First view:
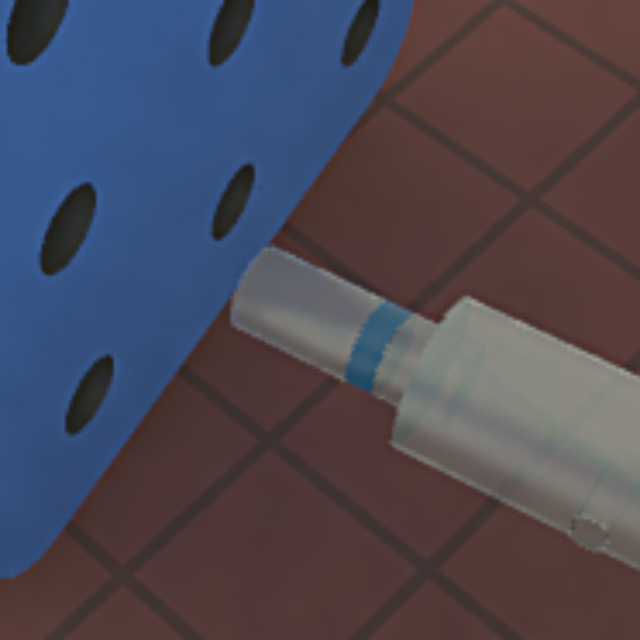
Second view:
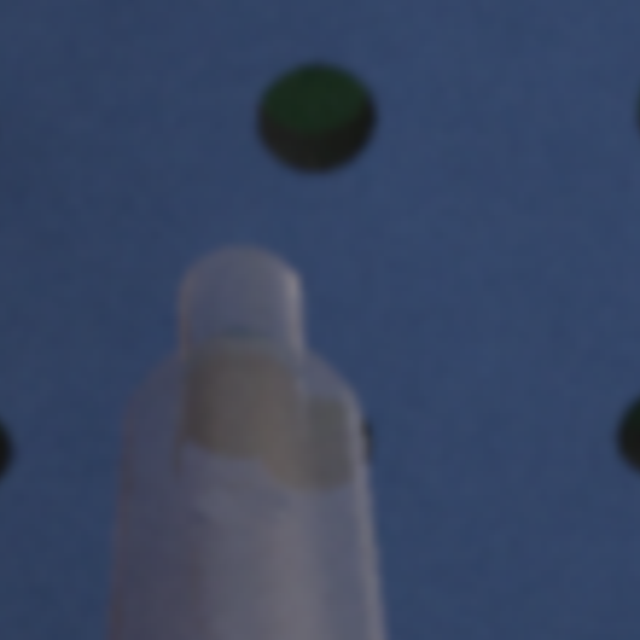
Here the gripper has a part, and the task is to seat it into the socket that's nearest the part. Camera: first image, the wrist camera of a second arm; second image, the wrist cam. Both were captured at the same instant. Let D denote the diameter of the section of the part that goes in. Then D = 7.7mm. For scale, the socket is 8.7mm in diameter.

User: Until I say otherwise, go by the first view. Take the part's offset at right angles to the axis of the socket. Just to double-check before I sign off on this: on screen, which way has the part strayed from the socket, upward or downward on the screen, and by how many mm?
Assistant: Upward, 2.6 mm
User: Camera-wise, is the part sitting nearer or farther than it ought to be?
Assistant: farther
